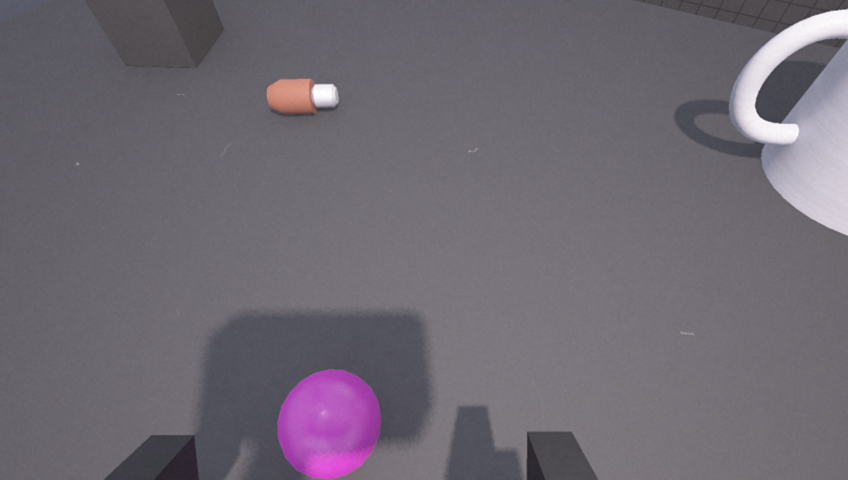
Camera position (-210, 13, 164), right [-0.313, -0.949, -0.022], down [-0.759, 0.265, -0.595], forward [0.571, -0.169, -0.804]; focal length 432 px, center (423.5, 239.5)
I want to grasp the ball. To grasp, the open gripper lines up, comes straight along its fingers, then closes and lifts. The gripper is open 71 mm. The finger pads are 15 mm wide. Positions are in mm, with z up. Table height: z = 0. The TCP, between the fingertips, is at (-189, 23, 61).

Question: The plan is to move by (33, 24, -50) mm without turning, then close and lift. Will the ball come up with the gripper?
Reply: Yes.

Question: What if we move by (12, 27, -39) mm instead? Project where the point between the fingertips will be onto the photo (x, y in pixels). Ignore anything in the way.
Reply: (279, 475)
